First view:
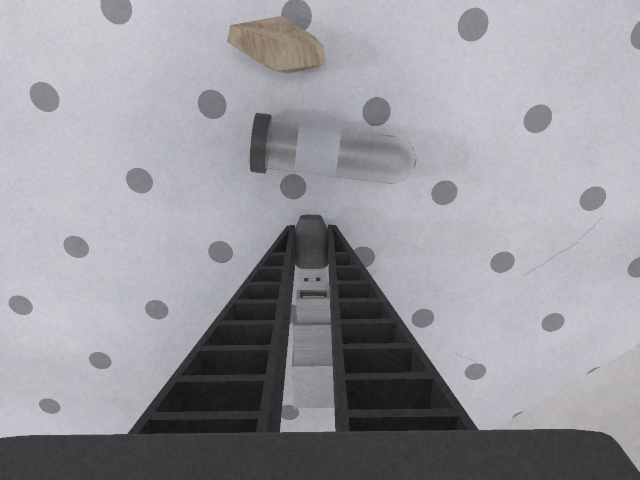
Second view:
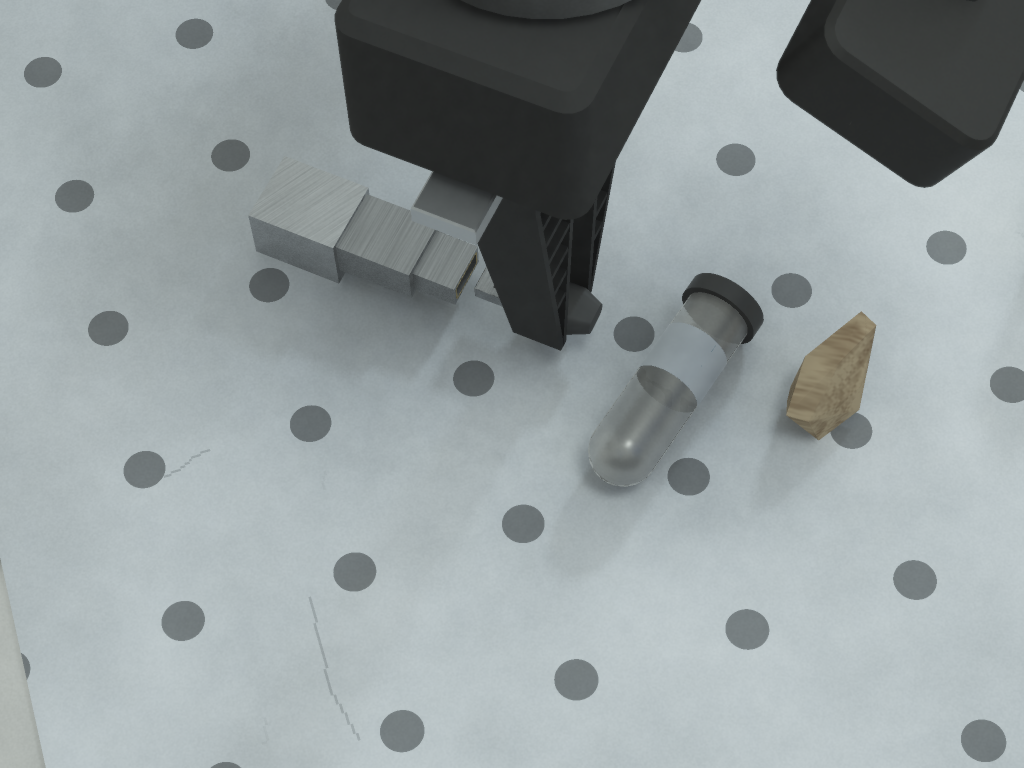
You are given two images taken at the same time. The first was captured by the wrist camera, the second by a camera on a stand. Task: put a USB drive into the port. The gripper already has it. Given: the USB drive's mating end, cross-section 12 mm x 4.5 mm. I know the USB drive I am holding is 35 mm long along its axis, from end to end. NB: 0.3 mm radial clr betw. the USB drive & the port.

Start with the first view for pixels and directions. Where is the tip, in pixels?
(312, 287)
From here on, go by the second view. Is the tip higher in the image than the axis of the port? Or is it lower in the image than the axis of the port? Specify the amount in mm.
Higher, 2 mm
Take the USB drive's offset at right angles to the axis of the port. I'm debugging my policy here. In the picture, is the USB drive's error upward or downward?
Upward
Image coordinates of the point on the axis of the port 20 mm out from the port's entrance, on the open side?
(530, 300)
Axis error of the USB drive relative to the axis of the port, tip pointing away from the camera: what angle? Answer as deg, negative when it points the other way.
0.0
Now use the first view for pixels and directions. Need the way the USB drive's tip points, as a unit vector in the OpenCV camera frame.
[0.01, 0.91, 0.42]
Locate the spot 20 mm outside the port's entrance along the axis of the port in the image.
(312, 256)
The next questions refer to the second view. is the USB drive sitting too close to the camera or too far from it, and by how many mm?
too close to the camera, 2 mm
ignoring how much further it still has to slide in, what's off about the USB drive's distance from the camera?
it's too close
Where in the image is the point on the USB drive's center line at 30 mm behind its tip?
(580, 312)
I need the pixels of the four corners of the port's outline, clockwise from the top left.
(475, 253), (476, 263), (457, 297), (456, 288)
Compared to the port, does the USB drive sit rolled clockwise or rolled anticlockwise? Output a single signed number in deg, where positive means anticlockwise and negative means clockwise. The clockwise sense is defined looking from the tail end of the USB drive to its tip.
-0.2
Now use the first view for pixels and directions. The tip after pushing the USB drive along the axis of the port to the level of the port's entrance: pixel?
(312, 297)
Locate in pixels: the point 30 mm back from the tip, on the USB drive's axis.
(311, 227)
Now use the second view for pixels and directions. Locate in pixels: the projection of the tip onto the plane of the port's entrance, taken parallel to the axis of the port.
(466, 269)
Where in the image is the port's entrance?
(466, 275)
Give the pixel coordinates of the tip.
(483, 275)
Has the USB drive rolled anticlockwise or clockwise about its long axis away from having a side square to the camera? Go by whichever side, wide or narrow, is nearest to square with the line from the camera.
Clockwise
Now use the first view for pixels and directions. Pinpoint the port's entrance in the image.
(313, 294)
